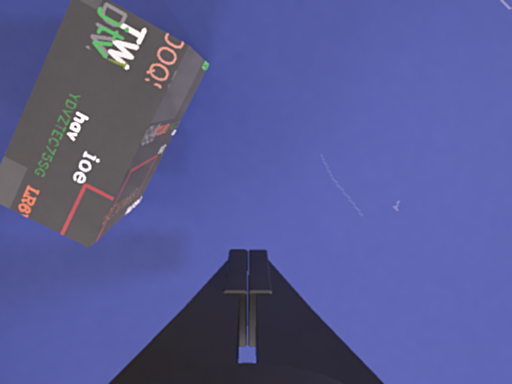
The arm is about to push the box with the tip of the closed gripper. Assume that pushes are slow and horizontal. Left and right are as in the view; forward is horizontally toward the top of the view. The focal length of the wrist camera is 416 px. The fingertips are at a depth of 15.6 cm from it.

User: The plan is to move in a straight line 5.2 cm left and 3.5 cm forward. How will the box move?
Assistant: It slides, and turns clockwise by about 30° (seen from above).

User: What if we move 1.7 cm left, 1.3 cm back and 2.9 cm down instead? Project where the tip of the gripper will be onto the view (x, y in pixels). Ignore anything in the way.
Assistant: [209, 273]

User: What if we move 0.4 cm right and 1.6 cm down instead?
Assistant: [257, 256]

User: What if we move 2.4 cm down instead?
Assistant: [248, 249]

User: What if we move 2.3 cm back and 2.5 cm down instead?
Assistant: [248, 298]

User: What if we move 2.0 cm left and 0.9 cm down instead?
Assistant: [198, 263]

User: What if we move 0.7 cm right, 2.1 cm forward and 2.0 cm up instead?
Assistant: [269, 234]
